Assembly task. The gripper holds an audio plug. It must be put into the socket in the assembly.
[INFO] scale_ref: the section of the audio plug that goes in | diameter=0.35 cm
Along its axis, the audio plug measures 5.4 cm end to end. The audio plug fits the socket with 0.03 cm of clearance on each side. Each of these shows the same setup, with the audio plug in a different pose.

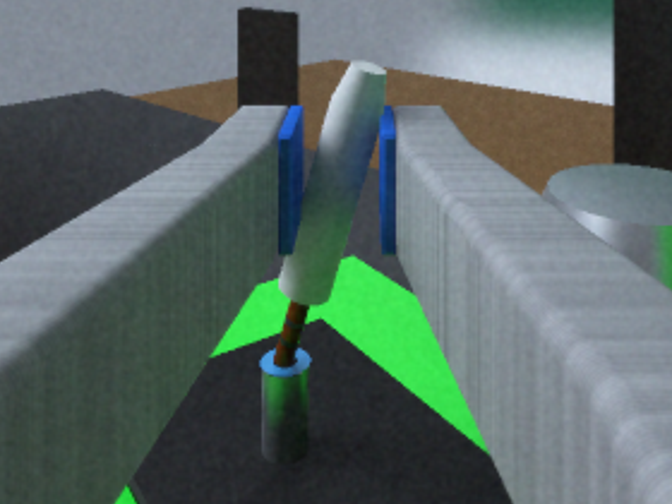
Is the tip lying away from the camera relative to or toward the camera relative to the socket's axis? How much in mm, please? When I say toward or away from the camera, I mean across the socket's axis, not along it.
toward, 1.3 mm
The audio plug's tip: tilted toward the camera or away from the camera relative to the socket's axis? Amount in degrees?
away, 7°
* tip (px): [282, 363]

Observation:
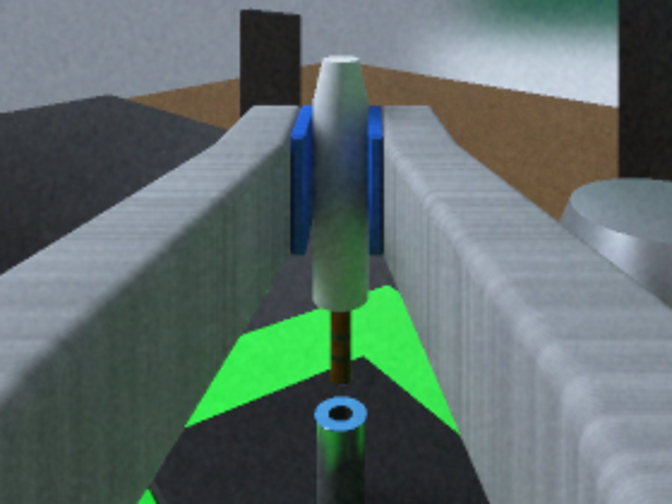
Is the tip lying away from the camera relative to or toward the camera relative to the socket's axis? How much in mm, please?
0.0 mm
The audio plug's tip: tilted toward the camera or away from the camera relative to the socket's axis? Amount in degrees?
0°
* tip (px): [340, 381]

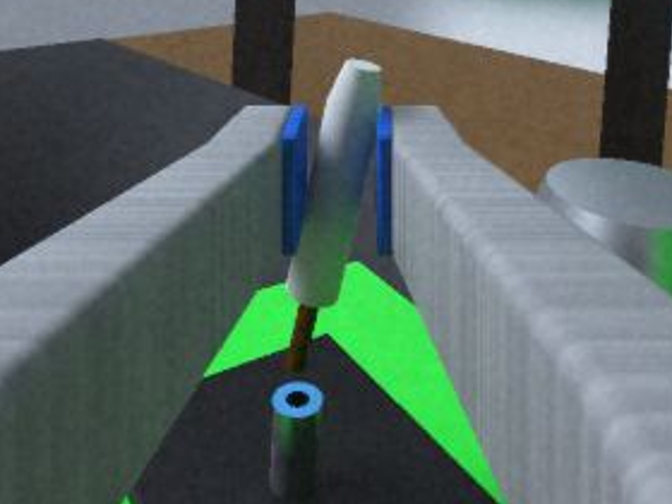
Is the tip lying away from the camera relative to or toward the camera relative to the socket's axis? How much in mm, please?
toward, 0.8 mm
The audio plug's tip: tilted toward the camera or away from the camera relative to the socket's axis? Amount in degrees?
away, 1°
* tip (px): [295, 368]

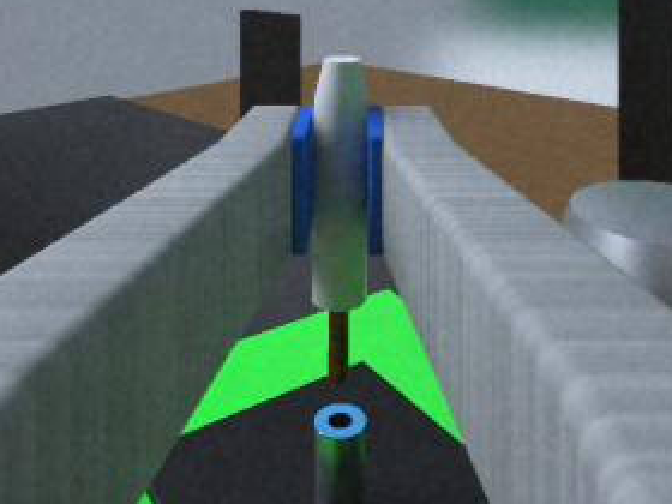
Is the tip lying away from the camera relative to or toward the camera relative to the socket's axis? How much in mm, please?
away, 0.1 mm
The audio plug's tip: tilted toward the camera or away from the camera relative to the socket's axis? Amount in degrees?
0°
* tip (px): [338, 381]

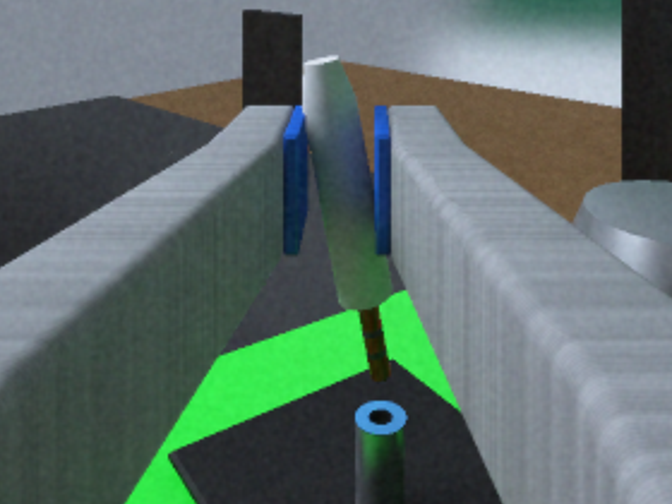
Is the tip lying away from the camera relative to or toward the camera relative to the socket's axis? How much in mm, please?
toward, 1.4 mm
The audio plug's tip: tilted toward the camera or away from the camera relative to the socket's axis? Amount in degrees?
0°
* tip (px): [381, 378]

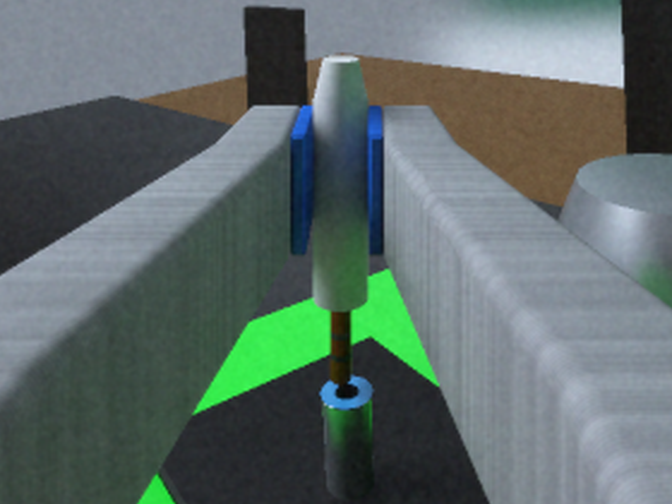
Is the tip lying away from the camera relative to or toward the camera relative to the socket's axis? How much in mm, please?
away, 0.4 mm
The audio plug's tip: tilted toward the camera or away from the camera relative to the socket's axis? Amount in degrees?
0°
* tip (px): [340, 381]
